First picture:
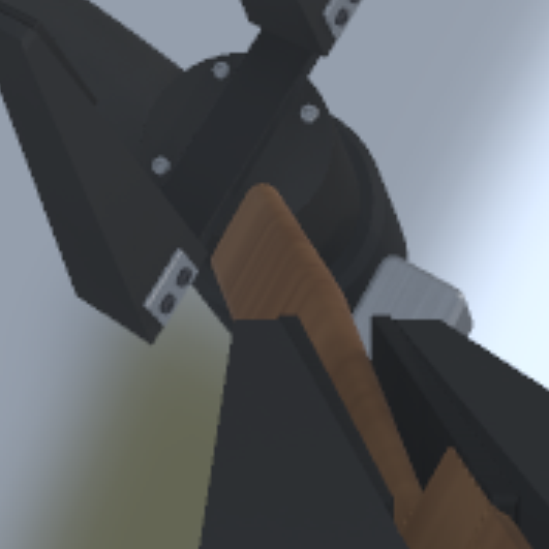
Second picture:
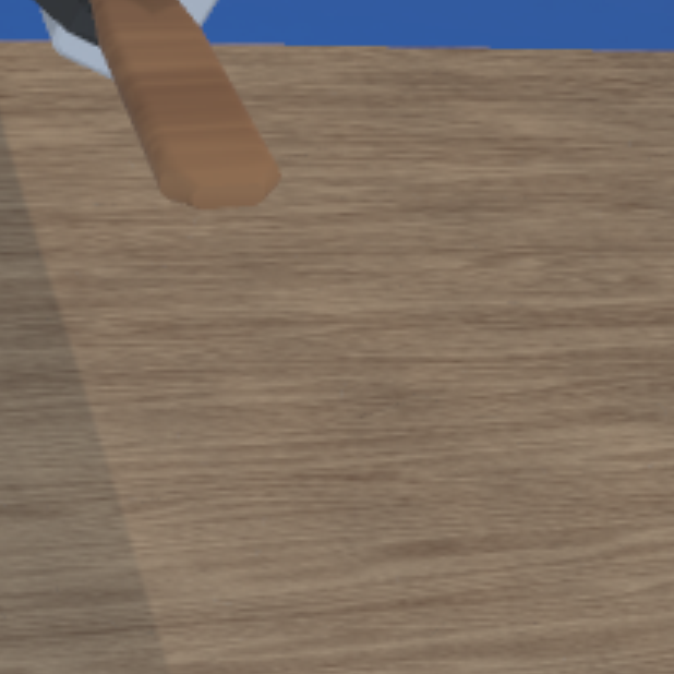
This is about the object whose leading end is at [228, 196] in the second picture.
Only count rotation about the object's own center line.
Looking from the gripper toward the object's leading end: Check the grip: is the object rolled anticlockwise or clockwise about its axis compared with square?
Clockwise
